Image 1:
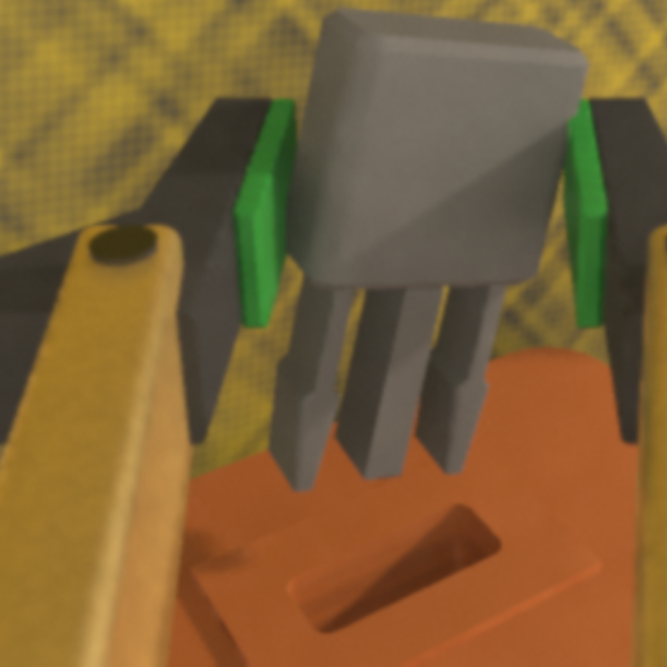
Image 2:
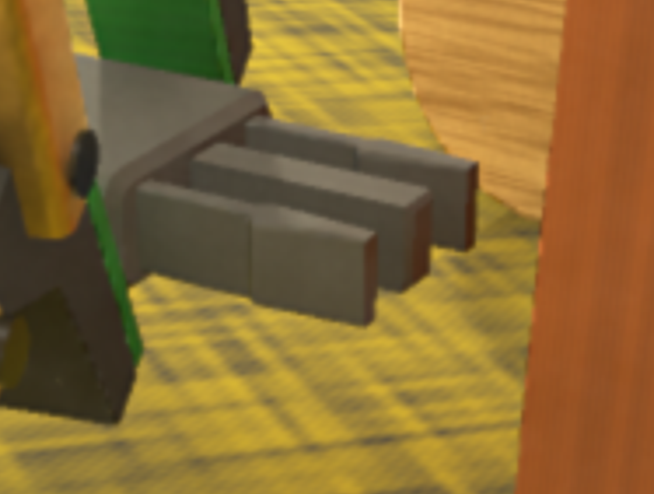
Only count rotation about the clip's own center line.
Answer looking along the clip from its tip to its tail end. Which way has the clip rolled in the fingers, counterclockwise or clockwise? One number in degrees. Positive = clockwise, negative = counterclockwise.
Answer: 29
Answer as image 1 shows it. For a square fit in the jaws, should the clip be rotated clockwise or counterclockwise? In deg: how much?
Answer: clockwise, 29°
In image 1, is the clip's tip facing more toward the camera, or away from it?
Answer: away
